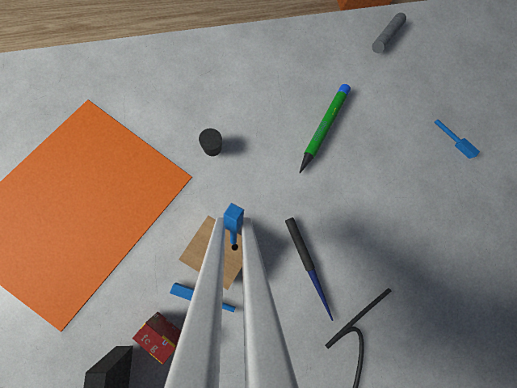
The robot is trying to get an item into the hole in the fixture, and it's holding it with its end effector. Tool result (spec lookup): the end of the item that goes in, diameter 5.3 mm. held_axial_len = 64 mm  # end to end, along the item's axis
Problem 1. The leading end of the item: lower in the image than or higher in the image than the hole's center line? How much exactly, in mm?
Higher, 4.8 mm
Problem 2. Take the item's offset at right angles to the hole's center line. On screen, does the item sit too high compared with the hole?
Yes
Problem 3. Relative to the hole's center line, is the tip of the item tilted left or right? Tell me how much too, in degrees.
0.0°
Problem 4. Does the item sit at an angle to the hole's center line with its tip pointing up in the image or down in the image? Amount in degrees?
Down, 15.4°
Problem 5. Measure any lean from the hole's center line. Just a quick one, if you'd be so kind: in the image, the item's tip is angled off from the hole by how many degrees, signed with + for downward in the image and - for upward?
+15.4°
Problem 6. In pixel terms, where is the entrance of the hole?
(234, 247)
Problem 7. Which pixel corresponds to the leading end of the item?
(233, 241)
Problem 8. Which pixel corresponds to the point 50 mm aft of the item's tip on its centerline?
(233, 220)
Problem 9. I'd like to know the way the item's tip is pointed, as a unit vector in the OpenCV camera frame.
[-0.11, 0.44, 0.89]
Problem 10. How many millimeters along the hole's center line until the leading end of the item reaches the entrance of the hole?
Can't tell exactly from nearly end-on: probably 0 to 22 mm. A look from the side would help.
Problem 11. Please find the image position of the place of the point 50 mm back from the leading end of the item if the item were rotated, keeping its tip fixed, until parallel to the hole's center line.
(233, 240)
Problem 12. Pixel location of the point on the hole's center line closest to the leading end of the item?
(234, 247)
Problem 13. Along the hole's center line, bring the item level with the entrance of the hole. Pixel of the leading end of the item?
(233, 241)
